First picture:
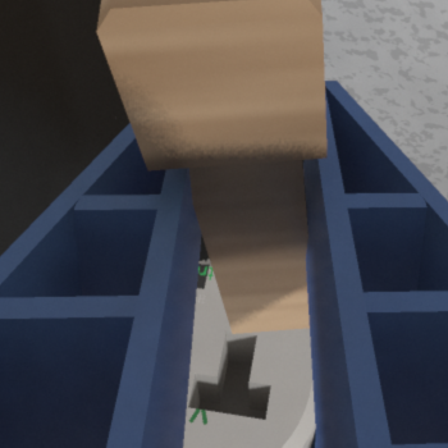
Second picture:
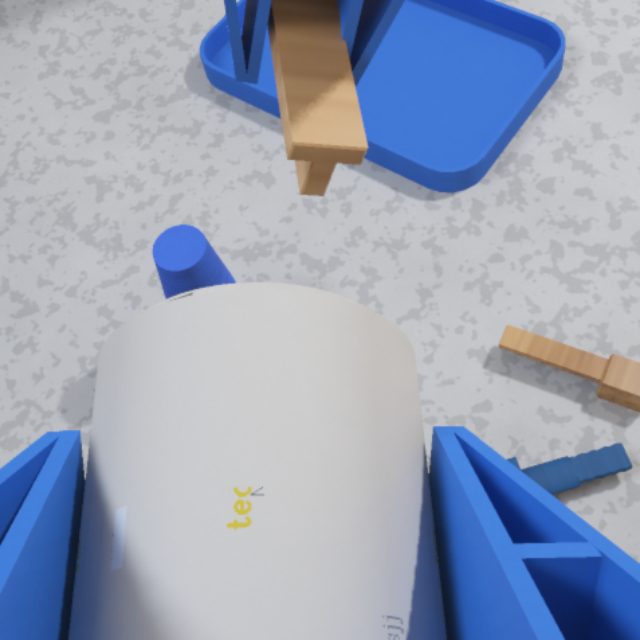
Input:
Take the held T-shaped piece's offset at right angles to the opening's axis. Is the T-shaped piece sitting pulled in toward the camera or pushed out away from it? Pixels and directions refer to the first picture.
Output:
Pushed out away from the camera, 1.5 mm.
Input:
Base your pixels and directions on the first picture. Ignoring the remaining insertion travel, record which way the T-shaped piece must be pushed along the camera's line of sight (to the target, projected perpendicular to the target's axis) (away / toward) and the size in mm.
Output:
Toward, 1.5 mm
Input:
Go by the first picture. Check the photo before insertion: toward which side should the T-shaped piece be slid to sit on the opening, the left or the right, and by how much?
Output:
The left, 5.2 mm
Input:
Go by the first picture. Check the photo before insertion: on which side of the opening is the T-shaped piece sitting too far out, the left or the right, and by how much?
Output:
The right, 5.2 mm
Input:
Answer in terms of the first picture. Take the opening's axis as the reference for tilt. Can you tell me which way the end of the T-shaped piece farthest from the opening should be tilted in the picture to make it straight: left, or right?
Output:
Right
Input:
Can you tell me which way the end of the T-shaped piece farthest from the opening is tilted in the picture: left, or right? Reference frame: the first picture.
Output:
Left
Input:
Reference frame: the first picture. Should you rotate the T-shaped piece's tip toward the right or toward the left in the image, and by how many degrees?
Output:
Toward the left, 5.3°
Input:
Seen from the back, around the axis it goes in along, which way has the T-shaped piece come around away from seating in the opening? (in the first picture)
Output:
Counterclockwise
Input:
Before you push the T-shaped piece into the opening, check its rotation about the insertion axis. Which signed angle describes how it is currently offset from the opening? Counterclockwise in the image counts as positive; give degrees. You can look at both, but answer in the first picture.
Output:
+11.1°
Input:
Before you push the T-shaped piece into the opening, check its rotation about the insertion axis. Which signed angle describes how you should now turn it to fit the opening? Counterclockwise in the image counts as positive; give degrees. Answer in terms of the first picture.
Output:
-11.1°
